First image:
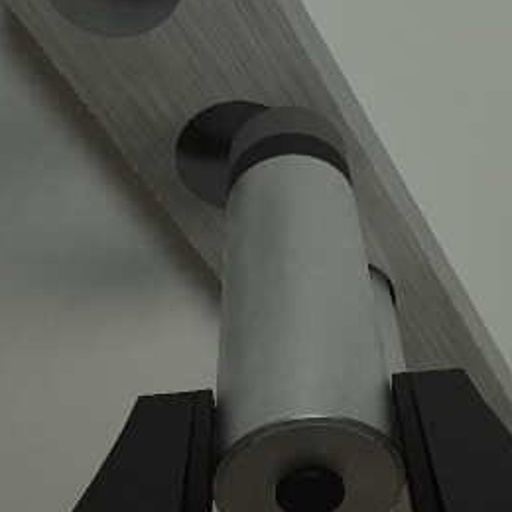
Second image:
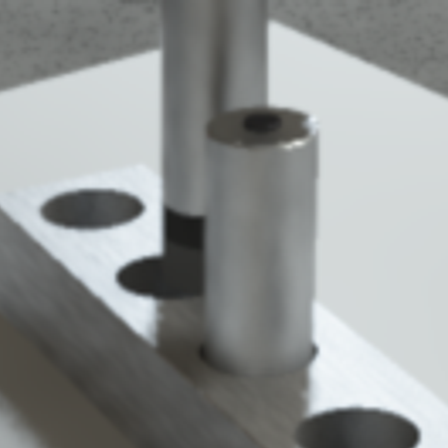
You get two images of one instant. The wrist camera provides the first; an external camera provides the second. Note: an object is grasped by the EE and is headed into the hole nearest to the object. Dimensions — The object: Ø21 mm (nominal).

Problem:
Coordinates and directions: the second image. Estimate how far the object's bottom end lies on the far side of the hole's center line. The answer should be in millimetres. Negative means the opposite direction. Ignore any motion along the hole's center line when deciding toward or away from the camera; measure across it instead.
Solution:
-0.4

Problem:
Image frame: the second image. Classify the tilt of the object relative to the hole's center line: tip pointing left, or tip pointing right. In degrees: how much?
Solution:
0 degrees
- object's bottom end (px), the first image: (288, 156)
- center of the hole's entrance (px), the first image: (239, 157)
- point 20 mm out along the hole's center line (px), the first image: (237, 221)
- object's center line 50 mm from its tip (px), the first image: (301, 353)
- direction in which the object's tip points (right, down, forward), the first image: [-0.09, -0.48, 0.87]
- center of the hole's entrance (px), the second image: (170, 276)
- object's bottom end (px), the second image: (213, 275)
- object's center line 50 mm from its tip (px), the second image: (214, 38)
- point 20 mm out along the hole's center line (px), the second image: (170, 184)
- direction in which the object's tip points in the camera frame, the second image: [0.06, 0.81, 0.58]
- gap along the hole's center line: 0.2 mm
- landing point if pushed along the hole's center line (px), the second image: (213, 275)
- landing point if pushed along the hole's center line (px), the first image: (288, 156)
